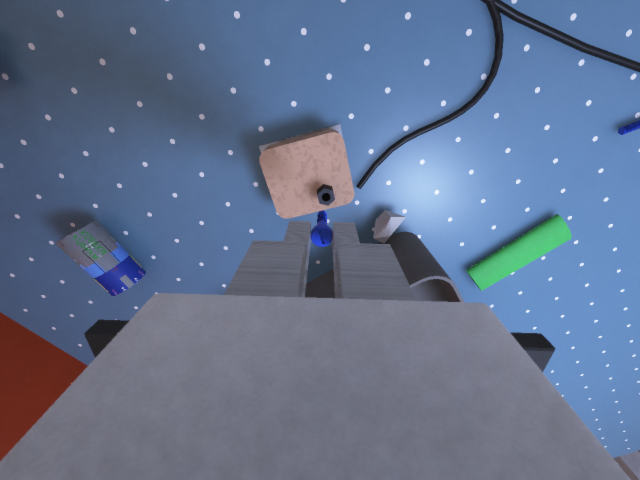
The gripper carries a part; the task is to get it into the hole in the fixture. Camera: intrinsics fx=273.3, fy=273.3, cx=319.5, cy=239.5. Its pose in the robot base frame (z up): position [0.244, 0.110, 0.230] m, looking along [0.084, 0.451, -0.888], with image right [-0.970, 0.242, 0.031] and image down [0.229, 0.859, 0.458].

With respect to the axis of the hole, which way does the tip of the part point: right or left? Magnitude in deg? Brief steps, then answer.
Tip at (322, 214)
30 mm back along its center line: (321, 235)
If it were straight, that would be at (324, 236)
The difference has a component of 2.6 px left
At about 1.92 px/mm, that's 2.6 / 1.92 = 1.4 mm
Its rear end leans asin(1.4 / 30) = 3° that way, so its tip points right
Final answer: 3° right
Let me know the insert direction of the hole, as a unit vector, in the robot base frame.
[0.00, 0.00, -1.00]
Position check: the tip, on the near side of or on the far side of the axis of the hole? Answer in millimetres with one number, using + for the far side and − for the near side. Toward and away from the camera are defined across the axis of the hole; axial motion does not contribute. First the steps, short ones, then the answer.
Tip at (322, 214), hole at (326, 197)
Gap along the axis ≈ 34.8 mm
Pushed straight in, it lands at (320, 196)
Its miss has a component of 1.0 px to the near side
Scale that way ≈ 1.31 px/mm
Offset = 1.0 / 1.31 = 0.8 mm
Final answer: -0.8
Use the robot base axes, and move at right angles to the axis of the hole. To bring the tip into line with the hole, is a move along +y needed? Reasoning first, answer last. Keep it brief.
Move right ≈ 4.1 mm, along [-0.99, 0.11, 0.00]
Move to the far side ≈ 0.8 mm, along [0.11, 0.99, 0.00]
y: 4.1 × 0.11 + 0.8 × 0.99 = 1.2 mm
Final answer: yes
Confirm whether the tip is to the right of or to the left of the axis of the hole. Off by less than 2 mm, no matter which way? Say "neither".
left
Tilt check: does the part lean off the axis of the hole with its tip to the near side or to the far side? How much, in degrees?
2° to the far side
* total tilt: 3°
